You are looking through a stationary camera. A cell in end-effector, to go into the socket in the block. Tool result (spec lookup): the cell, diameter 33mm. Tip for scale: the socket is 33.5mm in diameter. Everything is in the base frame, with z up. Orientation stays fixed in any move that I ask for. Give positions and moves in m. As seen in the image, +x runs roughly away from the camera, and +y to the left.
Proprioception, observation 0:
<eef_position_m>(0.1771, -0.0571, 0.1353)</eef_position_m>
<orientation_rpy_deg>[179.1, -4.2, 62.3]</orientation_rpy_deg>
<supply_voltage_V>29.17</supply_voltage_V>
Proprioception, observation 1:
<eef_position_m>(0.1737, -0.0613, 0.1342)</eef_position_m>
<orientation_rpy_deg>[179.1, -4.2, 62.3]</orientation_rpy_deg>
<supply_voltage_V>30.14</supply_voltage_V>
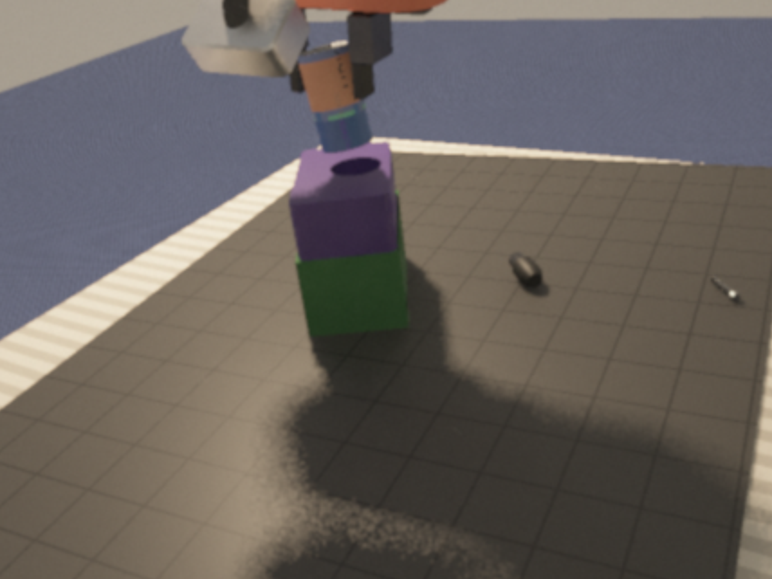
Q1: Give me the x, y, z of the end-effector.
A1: (0.1737, -0.0613, 0.1342)
